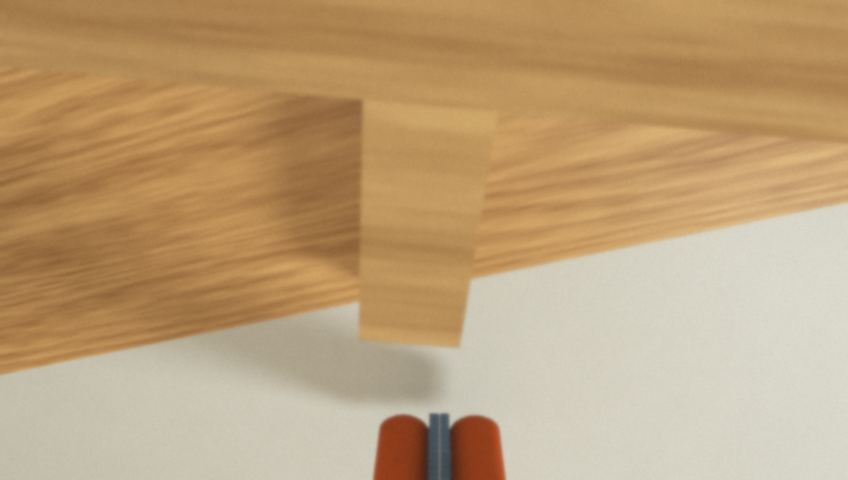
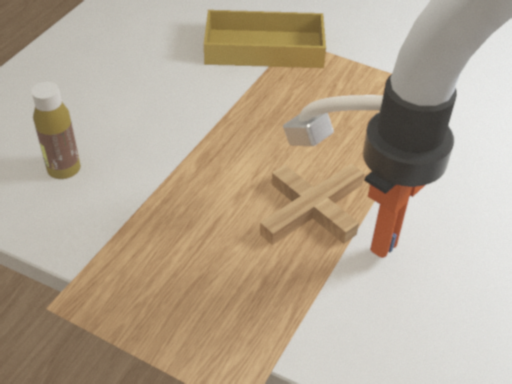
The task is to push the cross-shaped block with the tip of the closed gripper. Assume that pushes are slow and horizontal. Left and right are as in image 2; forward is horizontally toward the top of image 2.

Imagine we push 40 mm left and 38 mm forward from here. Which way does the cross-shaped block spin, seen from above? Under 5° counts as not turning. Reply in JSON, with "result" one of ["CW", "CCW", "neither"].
{"result": "neither"}
